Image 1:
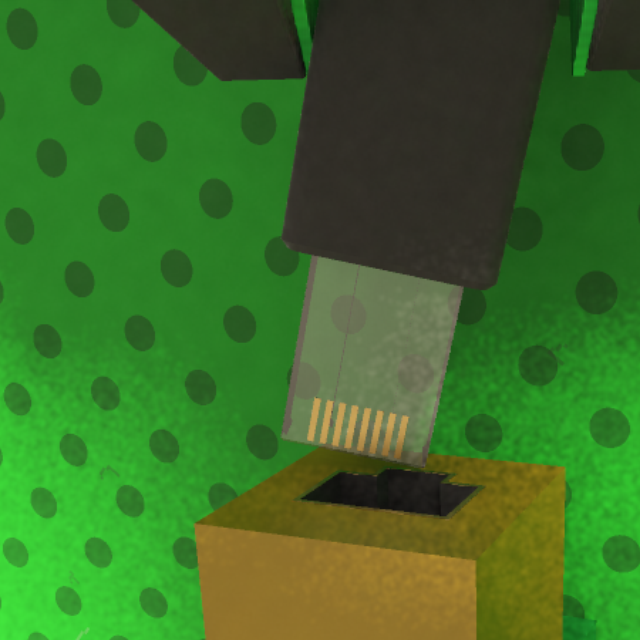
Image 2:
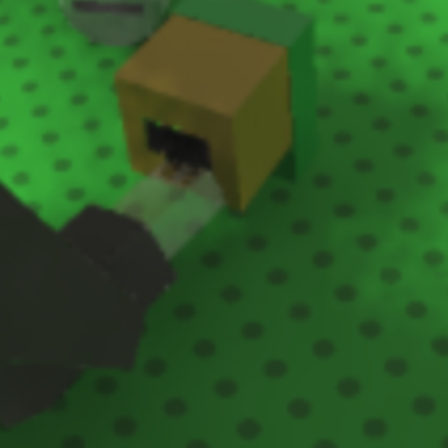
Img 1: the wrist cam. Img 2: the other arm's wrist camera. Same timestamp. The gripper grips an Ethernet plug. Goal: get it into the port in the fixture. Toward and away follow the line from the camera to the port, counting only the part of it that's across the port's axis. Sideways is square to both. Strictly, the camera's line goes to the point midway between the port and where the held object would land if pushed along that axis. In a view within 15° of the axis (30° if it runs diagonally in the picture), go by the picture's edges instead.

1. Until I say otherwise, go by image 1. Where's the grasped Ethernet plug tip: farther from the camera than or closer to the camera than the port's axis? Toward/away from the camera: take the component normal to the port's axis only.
Farther

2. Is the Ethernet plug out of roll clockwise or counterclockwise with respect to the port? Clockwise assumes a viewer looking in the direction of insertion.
Counterclockwise

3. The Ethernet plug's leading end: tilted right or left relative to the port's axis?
Left

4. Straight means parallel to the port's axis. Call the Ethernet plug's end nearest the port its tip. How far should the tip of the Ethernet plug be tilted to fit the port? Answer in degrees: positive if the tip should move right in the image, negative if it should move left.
+13°

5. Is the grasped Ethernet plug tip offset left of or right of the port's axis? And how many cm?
Left, 0.3 cm

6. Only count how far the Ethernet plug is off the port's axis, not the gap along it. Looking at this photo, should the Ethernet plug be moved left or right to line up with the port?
It should be moved right.

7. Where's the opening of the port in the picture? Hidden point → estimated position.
[390, 493]

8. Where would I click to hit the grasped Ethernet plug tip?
[355, 444]

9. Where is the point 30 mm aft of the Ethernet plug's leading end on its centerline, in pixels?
[430, 56]

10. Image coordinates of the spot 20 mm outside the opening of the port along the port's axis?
[380, 232]

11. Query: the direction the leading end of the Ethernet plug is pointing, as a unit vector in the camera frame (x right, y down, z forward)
[-0.20, 0.92, 0.34]

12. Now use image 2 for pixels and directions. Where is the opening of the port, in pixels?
[177, 145]

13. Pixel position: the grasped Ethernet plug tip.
[195, 179]

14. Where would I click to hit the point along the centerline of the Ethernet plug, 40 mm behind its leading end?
[22, 345]

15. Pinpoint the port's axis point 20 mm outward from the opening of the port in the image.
[110, 225]

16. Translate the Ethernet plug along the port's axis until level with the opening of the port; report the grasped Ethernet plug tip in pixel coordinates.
[203, 169]

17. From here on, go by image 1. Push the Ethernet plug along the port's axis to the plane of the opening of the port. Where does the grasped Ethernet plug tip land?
[356, 474]

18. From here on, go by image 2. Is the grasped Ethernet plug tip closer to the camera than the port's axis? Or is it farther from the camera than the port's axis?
Farther

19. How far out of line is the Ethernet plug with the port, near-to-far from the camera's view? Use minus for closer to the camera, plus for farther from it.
+1 mm
